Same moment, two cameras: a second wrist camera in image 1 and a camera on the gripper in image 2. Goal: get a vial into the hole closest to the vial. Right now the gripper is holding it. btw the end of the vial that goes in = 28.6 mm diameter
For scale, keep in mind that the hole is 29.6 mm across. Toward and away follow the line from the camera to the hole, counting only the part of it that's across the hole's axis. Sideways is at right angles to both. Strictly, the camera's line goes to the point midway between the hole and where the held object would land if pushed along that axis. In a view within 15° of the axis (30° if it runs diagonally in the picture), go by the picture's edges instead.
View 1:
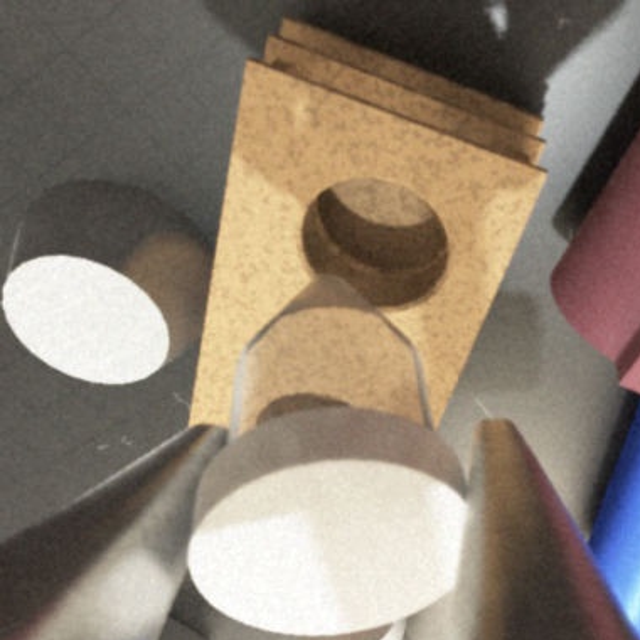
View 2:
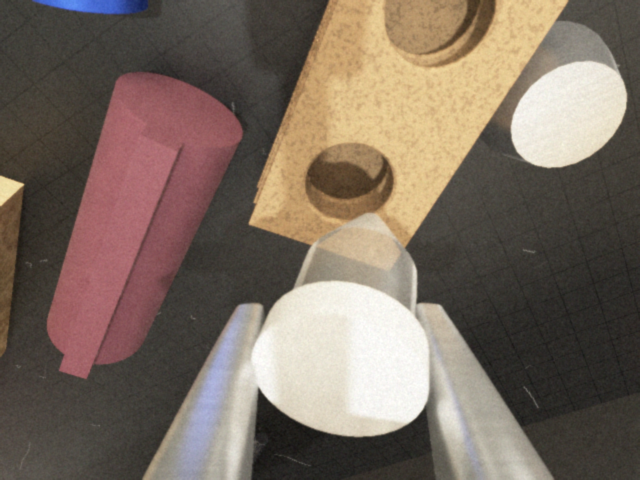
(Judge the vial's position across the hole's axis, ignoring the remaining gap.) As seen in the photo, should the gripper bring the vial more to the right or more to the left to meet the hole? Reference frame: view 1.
It should bring it more to the right.

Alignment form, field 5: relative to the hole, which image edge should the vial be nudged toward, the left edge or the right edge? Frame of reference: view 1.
Right edge

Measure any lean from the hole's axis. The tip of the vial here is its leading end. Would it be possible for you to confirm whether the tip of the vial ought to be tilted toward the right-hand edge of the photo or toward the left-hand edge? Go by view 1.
It ought to be tilted toward the right-hand edge.

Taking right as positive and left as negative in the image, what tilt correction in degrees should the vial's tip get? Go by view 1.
12°

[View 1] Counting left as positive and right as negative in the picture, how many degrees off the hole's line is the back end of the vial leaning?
-12°
